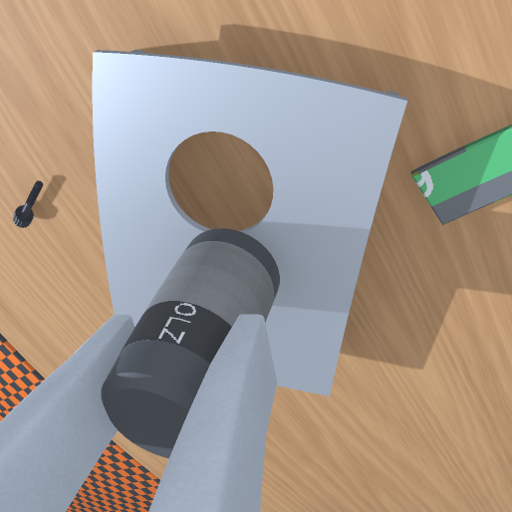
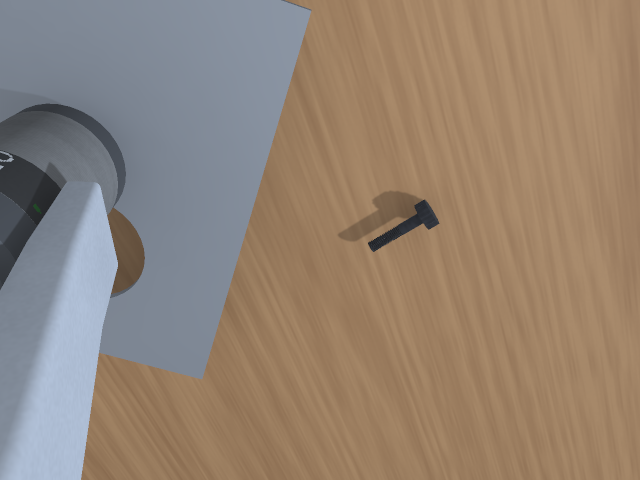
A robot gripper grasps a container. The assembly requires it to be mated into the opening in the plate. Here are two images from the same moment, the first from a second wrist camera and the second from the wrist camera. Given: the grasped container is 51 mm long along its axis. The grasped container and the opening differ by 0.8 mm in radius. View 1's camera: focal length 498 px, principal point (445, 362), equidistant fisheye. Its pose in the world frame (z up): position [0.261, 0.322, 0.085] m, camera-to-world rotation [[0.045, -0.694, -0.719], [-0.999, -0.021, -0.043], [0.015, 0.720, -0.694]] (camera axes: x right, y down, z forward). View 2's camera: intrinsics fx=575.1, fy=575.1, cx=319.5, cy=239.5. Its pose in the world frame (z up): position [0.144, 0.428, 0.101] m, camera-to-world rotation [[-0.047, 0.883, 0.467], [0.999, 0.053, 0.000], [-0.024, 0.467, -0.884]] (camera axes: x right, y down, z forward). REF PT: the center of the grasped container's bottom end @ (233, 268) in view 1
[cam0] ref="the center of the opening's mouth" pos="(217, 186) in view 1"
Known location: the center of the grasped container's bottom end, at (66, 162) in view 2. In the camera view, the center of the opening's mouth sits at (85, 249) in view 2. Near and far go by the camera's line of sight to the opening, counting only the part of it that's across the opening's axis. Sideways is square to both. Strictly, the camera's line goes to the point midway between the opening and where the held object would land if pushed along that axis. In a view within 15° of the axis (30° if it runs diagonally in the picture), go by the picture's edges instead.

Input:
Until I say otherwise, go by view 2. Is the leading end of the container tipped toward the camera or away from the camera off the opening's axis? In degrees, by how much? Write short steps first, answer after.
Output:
Leading end at (66, 162)
20 mm back along its center line: (24, 199)
If it were straight, that would be at (21, 199)
The difference has a component of 1.7 px toward the camera
At about 4.5 px/mm, that's 1.7 / 4.5 = 0.4 mm
Its back end leans asin(0.4 / 20) = 1° that way, so its leading end points away from the camera
Final answer: Away, 1°
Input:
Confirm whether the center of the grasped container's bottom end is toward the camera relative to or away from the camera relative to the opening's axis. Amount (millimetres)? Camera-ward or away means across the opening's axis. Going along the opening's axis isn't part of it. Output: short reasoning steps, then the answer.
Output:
View 2: leading end at (66, 162), opening at (85, 249)
View 1: leading end at (233, 268), opening at (217, 186)
Let g be the gap along the axis, d the offset away from view 2's camera, and s the offset to the right in view 2
s ≈ -15.8 mm
In view 2 it looks -12.9 mm out along the axis: 0.6 g + 0.8 d + 0.07 s = -12.9
In view 1 it looks 14.1 mm out along the axis: 0.56 g - 0.83 d + 0.03 s = 14.1
Solving: g = 2.0 mm, d = -16.2 mm
Final answer: Toward, 16.2 mm
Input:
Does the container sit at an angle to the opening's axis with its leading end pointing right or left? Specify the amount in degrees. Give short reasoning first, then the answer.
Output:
Leading end at (66, 162)
20 mm back along its center line: (24, 199)
If it were straight, that would be at (21, 199)
The difference has a component of 1.9 px right
At about 5.87 px/mm, that's 1.9 / 5.87 = 0.3 mm
Its back end leans asin(0.3 / 20) = 1° that way, so its leading end points left
Final answer: Left, 1°
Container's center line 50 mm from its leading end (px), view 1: (158, 423)
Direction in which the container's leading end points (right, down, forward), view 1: [0.01, -0.72, 0.69]
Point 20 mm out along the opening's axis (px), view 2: (48, 296)
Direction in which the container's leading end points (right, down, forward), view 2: [0.00, -0.47, 0.88]
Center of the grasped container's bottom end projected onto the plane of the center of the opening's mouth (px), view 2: (70, 159)
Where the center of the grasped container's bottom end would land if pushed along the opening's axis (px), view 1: (235, 263)
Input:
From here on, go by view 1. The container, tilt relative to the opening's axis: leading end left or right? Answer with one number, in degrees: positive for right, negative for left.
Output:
+1
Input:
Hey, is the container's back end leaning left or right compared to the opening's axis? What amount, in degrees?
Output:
Left, 1°
